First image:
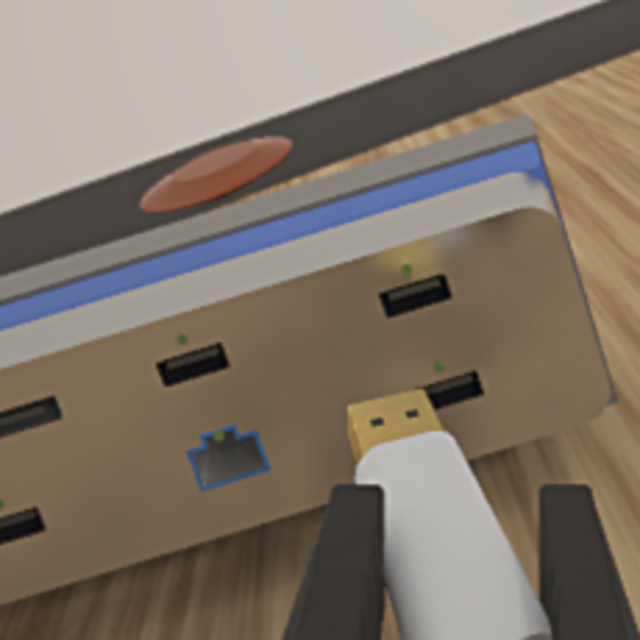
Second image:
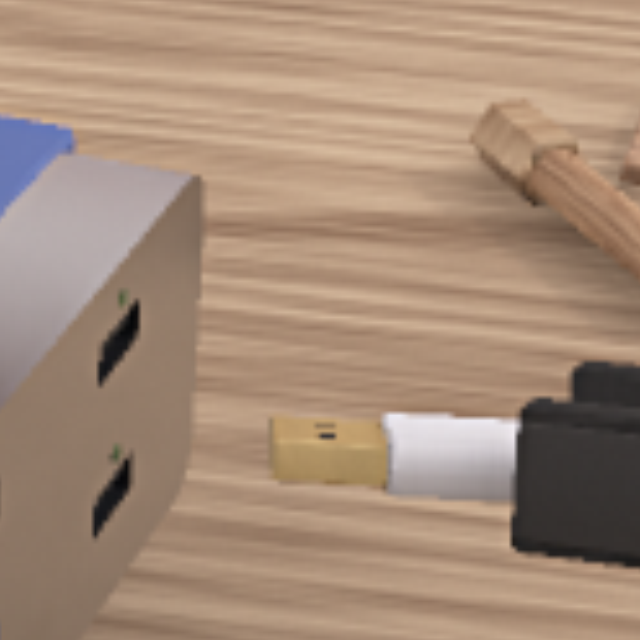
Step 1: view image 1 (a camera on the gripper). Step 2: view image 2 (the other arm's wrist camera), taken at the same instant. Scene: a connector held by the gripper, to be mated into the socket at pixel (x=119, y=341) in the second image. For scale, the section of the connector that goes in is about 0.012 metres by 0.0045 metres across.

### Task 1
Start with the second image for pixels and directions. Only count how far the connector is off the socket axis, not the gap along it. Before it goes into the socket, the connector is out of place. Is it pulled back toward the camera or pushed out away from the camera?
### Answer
Pulled back

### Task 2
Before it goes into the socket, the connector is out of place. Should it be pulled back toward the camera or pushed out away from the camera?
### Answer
Pushed out

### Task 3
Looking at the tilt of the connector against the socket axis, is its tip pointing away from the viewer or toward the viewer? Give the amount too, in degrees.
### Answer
17° toward

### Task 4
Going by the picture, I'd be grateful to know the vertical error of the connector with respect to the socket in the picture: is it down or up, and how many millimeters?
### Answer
Down, 7.9 mm

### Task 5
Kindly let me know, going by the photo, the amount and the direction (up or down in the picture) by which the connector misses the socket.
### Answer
Down, 7.9 mm

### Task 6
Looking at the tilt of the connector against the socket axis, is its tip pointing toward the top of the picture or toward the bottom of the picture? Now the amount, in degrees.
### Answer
9° down

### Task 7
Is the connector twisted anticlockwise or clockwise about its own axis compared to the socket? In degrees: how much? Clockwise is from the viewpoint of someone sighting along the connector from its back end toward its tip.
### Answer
17° clockwise
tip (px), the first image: [385, 410]
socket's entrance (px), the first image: [415, 295]
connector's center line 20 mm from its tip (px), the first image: [423, 502]
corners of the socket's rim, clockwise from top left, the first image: [377, 293], [445, 272], [453, 298], [386, 319]
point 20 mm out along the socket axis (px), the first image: [411, 368]
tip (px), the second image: [270, 447]
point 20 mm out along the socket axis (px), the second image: [294, 378]
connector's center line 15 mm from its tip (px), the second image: [413, 455]
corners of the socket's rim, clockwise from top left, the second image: [139, 296], [137, 337], [98, 388], [99, 346]
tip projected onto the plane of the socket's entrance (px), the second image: [98, 410]
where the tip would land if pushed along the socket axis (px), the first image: [393, 333]

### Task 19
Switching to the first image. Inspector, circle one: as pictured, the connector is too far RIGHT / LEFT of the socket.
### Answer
Left
